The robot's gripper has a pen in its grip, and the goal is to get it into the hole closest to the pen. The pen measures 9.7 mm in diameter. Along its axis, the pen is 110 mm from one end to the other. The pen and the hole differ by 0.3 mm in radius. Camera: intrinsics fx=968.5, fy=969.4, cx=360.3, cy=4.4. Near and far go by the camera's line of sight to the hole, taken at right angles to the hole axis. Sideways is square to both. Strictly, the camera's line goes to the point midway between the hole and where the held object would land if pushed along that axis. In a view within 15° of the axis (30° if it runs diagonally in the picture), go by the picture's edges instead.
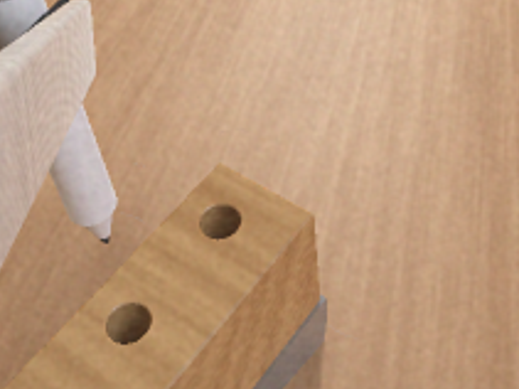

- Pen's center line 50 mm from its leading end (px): (42,81)
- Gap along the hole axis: 32.9 mm
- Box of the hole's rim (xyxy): [105, 302, 150, 343]
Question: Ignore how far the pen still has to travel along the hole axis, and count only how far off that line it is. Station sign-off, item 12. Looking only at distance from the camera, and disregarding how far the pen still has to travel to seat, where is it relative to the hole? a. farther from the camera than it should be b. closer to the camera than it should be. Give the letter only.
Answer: b
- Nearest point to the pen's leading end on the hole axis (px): (100,239)
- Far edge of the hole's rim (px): (122,304)
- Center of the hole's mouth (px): (128,322)
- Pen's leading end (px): (106,242)
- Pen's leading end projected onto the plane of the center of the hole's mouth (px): (133,324)
